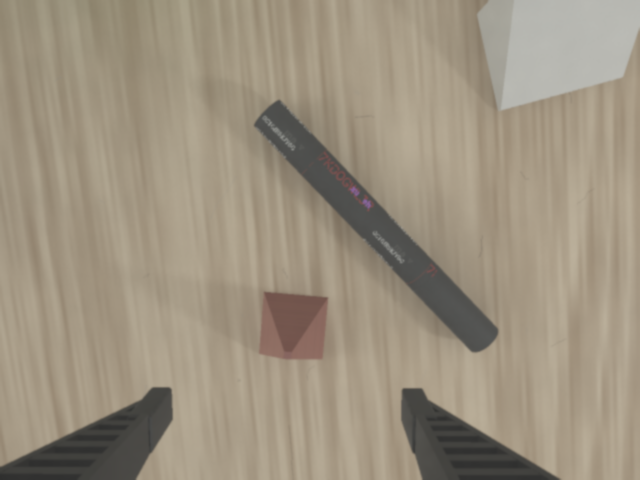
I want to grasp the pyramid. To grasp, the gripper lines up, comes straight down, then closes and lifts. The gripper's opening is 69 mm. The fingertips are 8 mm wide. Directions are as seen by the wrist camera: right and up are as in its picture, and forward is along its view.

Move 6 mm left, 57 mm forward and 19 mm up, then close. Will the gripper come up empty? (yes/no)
yes
